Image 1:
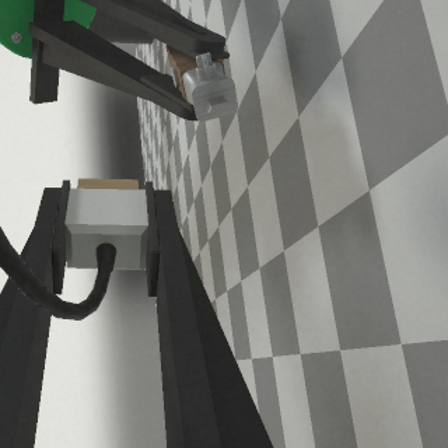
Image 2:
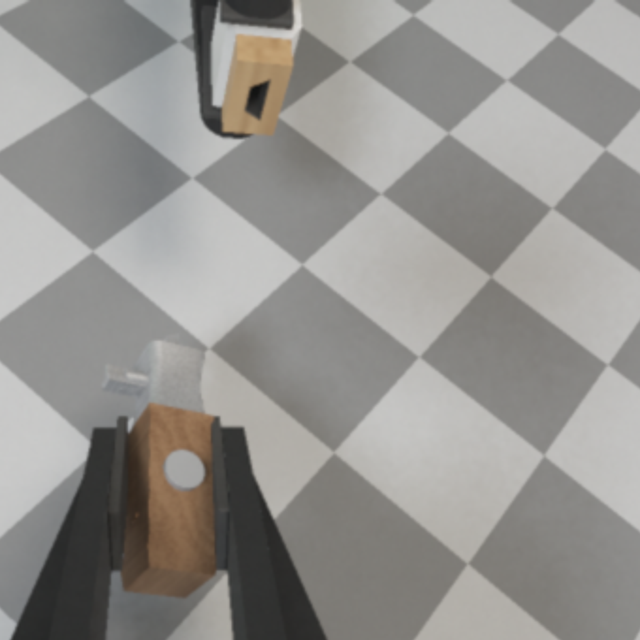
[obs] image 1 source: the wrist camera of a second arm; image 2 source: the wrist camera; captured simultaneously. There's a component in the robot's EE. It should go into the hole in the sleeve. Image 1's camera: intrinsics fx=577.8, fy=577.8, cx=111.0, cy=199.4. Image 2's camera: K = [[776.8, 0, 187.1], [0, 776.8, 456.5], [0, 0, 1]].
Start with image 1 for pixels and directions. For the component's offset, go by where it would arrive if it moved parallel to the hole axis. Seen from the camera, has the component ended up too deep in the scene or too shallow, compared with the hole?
Too shallow
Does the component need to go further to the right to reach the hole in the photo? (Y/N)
N
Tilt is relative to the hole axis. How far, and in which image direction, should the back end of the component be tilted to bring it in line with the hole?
5.5° to the right
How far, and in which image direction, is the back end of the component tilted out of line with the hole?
5.5° to the left
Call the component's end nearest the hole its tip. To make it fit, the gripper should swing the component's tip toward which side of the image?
Left
